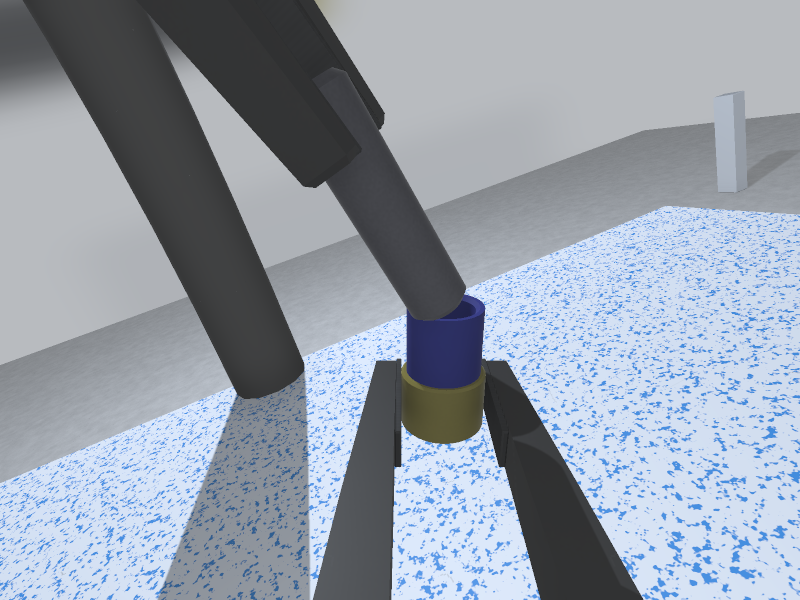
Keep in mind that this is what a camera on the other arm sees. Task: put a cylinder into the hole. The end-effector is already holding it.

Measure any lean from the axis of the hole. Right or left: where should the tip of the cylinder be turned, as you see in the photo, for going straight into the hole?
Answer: left

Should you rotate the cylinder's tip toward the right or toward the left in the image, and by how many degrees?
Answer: Toward the left, 28.7°

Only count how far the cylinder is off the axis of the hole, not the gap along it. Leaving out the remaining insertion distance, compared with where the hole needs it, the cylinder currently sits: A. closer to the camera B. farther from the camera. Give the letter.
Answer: A

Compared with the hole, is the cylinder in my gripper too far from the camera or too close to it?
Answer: It's too close to the camera.

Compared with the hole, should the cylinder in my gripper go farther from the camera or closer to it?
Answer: It should go farther from the camera.

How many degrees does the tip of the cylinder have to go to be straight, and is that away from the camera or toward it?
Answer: 9.8°, toward the camera

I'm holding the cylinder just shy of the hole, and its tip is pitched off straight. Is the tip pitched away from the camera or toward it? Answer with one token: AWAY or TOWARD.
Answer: AWAY

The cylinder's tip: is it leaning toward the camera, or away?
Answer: away

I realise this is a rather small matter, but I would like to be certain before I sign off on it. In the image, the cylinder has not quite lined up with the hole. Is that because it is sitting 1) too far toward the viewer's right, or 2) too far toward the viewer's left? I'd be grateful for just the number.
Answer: 2
